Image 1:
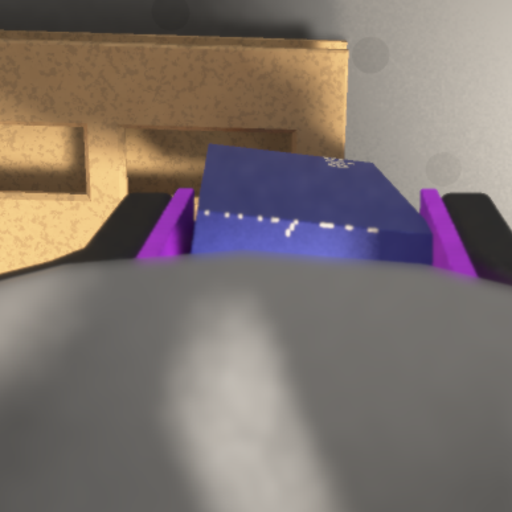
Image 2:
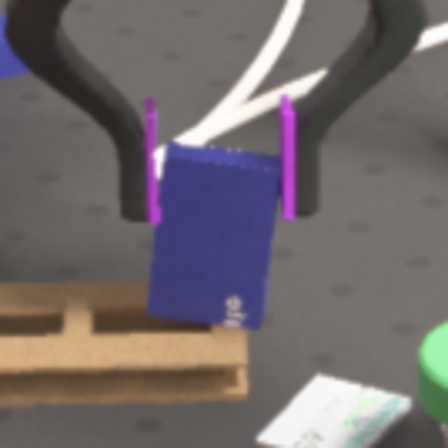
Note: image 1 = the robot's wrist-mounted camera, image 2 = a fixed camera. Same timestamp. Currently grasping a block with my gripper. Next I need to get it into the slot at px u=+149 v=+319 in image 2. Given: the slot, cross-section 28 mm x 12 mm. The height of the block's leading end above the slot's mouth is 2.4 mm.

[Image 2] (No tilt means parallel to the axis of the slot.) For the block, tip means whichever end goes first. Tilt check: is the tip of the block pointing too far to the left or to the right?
left
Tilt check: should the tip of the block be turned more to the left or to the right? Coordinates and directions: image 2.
right
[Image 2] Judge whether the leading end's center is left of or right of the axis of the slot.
Right
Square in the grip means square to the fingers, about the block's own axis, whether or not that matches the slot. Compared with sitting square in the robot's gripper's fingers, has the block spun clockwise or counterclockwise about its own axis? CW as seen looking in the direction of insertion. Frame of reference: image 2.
Clockwise
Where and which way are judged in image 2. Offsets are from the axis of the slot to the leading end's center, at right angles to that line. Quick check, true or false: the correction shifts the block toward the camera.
False
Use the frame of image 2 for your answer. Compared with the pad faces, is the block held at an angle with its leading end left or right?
Left
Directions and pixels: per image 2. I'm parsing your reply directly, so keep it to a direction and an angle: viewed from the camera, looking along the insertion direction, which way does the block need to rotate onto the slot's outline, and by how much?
counterclockwise 7°
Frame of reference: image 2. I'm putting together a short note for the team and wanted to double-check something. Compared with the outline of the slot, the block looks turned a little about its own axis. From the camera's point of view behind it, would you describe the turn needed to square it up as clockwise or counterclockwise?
Counterclockwise
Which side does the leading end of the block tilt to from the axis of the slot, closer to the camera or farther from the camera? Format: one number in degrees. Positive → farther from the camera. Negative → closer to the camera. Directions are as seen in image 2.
-7
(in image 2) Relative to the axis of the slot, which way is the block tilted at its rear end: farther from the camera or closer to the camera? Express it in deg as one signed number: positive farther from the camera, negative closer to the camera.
7
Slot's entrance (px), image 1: (207, 166)
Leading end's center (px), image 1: (287, 186)
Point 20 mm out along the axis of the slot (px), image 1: (184, 214)
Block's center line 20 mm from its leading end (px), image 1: (298, 221)
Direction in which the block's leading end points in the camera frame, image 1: [-0.13, -0.11, 0.99]
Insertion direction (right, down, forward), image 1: [0.00, -0.23, 0.97]
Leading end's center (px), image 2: (205, 314)
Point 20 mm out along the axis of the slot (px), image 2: (146, 244)
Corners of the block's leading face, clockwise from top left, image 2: (152, 298), (264, 313), (260, 330), (146, 314)
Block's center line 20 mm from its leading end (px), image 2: (214, 234)
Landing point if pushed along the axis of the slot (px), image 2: (205, 323)
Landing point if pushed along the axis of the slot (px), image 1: (287, 181)
